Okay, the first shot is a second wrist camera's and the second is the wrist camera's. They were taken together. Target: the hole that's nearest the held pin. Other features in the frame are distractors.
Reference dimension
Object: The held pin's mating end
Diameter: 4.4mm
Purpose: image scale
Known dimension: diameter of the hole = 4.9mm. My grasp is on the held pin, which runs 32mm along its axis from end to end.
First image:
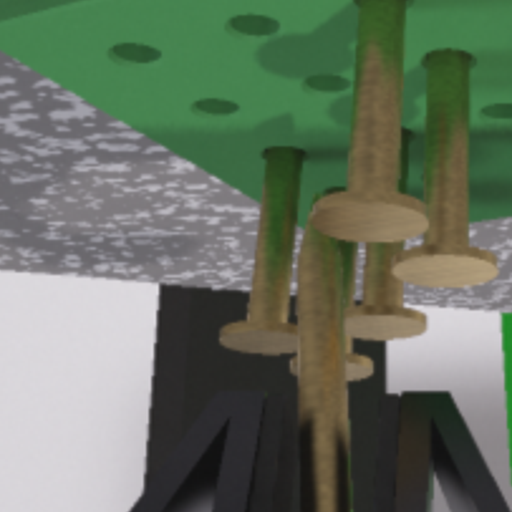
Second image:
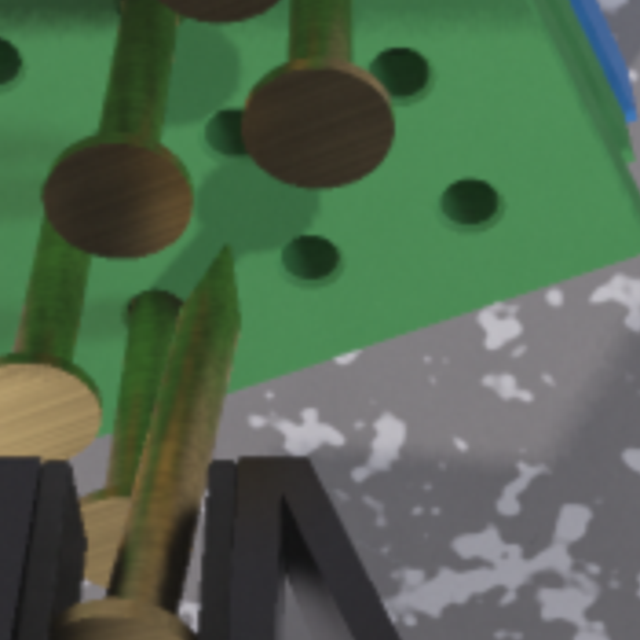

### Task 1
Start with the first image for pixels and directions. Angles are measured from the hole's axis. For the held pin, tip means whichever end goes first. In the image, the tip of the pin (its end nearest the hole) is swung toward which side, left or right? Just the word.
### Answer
left

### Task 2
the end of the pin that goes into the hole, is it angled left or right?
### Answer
left

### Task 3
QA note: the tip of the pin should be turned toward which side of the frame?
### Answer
Right
